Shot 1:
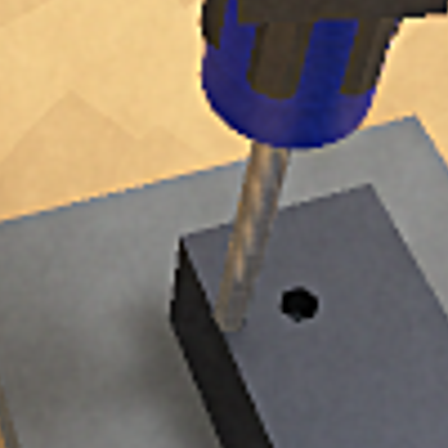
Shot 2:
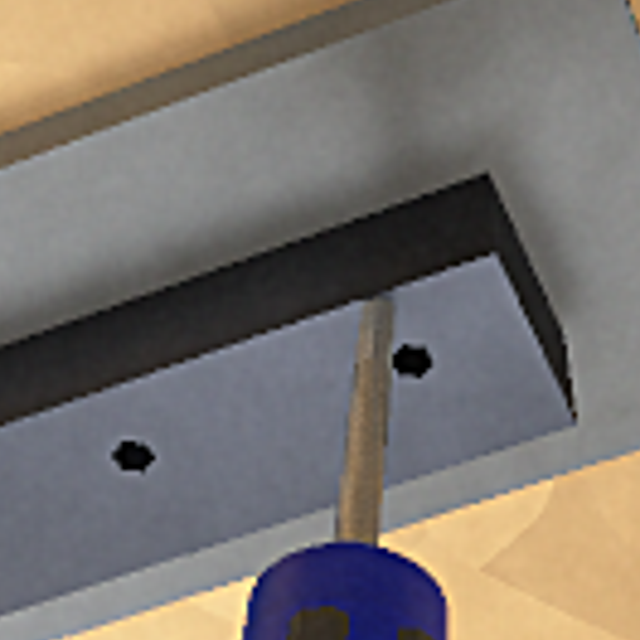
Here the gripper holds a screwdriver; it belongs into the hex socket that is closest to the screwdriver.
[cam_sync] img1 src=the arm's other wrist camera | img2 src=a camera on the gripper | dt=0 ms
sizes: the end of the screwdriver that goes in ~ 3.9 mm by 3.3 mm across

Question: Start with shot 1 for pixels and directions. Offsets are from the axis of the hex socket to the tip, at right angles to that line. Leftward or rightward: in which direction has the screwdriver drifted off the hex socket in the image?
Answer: Leftward
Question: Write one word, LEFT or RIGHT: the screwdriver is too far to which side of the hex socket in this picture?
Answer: LEFT
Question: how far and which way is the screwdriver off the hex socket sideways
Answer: 7 mm left
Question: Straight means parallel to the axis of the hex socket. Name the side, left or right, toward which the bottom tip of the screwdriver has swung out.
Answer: left
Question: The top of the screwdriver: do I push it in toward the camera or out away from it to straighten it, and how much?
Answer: Out away from the camera, 2.3 degrees
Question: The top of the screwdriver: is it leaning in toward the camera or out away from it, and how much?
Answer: In toward the camera, 2.3 degrees
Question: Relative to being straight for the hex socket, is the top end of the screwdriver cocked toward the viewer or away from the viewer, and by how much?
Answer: Toward the viewer, 2.3°
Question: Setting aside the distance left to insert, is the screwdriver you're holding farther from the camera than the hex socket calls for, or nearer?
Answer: Nearer
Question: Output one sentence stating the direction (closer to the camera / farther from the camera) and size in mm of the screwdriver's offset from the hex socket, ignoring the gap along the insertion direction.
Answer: The screwdriver is 5 mm closer to the camera.
